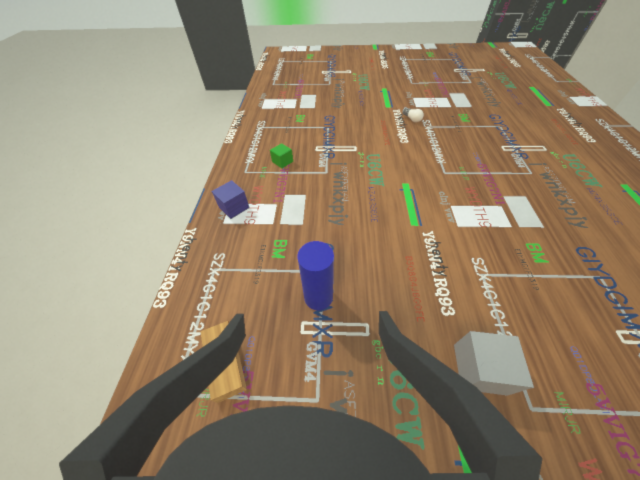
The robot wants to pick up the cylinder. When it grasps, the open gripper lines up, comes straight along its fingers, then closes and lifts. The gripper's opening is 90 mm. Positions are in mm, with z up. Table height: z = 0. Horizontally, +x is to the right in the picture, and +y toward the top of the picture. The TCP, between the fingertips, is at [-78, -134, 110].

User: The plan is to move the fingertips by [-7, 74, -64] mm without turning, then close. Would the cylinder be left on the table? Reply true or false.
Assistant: false

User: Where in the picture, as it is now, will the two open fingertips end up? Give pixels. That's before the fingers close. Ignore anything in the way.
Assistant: [265, 276] and [353, 274]

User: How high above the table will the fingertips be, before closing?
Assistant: 46 mm

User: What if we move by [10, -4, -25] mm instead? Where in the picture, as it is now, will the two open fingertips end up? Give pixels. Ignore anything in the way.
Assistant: [265, 341] and [388, 339]

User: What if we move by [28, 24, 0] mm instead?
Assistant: [289, 292] and [413, 289]
